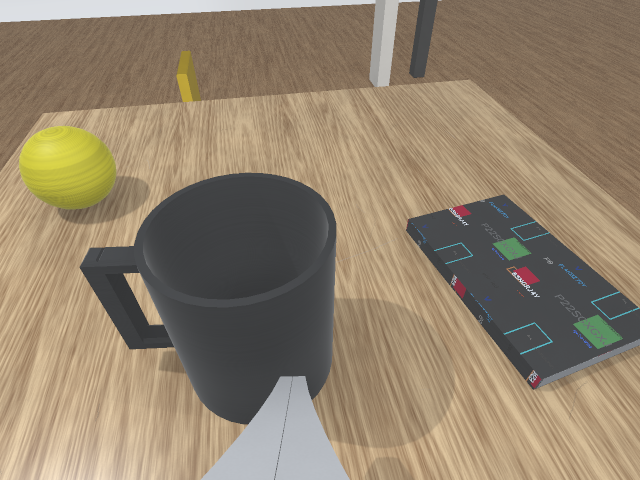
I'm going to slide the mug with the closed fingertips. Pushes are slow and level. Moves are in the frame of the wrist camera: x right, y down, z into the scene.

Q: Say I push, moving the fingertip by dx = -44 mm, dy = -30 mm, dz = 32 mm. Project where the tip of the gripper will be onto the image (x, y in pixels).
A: (206, 303)

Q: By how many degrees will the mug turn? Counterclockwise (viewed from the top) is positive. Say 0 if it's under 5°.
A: -28
